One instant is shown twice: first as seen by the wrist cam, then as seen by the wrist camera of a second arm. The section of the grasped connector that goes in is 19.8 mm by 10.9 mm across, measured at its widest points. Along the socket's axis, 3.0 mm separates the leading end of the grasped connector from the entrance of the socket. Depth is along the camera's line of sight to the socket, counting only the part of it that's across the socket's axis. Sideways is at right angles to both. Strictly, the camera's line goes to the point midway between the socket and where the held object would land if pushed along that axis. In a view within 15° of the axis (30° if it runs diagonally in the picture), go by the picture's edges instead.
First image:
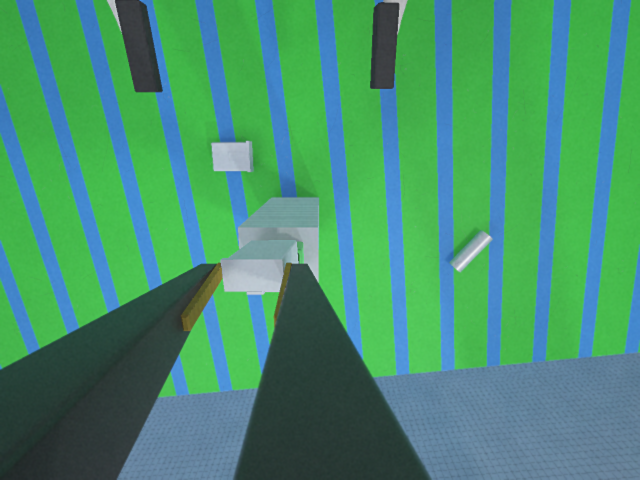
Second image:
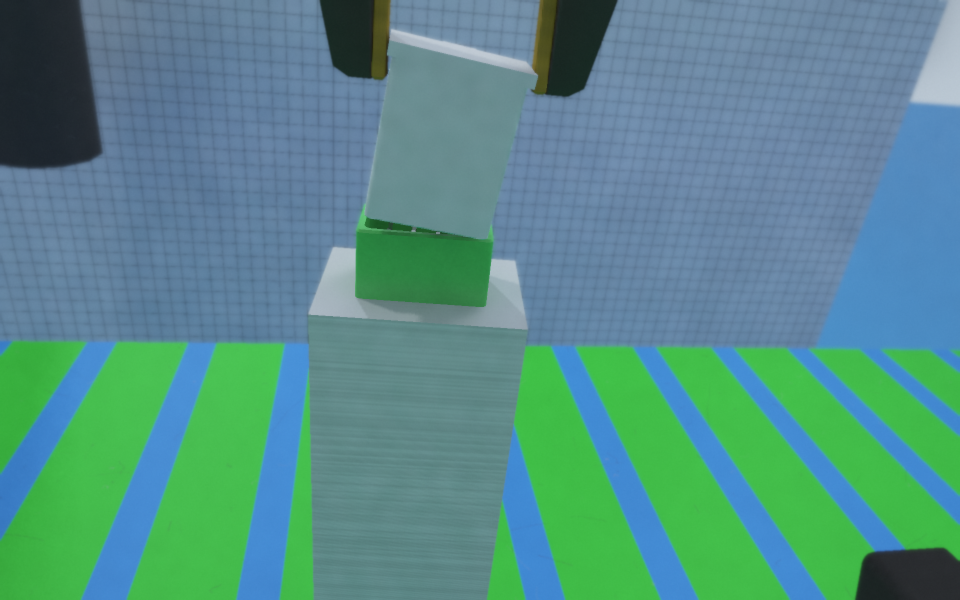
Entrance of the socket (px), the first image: (275, 265)
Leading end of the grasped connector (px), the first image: (274, 252)
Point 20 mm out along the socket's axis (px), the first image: (268, 283)
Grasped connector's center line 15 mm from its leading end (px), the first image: (262, 264)
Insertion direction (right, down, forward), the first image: [0.00, -0.25, 0.97]
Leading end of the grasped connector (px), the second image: (425, 217)
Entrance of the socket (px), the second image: (426, 219)
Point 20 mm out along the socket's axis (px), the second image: (434, 102)
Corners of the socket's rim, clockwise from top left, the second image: (370, 203), (484, 212), (486, 237), (363, 227)
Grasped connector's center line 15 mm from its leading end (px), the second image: (445, 127)
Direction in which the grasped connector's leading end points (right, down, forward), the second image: [-0.23, 0.86, 0.45]
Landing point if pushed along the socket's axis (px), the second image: (424, 233)
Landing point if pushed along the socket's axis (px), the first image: (275, 250)
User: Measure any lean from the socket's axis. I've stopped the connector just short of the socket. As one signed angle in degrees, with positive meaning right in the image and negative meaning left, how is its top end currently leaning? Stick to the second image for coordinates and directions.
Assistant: 8°
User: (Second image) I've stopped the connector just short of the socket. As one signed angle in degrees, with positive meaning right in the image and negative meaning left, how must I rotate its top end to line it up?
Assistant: -8°
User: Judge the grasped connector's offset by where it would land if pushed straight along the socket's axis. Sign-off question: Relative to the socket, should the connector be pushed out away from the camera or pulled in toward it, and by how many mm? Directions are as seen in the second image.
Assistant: Out away from the camera, 6.4 mm
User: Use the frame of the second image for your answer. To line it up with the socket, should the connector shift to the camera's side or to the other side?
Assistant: the other side
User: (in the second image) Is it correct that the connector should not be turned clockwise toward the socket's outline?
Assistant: No
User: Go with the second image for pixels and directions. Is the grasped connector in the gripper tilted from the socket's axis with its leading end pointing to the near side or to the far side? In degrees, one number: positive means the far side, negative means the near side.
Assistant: 0
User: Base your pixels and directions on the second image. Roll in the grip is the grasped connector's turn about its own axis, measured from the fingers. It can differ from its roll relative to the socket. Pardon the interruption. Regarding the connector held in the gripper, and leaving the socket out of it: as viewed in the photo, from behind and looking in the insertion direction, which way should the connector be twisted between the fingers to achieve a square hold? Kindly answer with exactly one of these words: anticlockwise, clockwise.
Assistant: clockwise
